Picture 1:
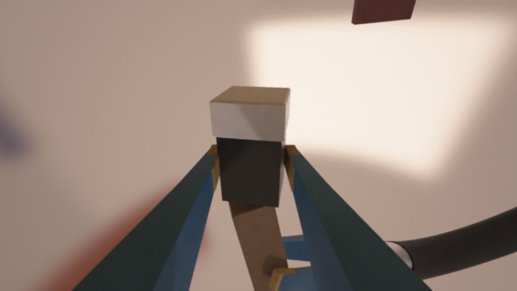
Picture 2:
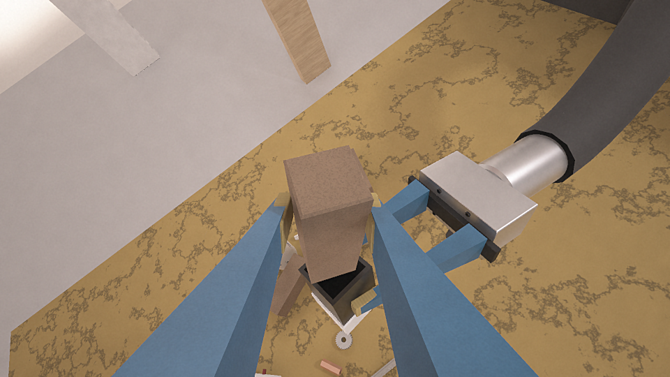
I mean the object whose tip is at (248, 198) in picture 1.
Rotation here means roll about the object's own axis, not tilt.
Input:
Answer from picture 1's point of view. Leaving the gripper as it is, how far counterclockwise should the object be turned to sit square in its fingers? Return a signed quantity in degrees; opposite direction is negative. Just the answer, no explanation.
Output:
18
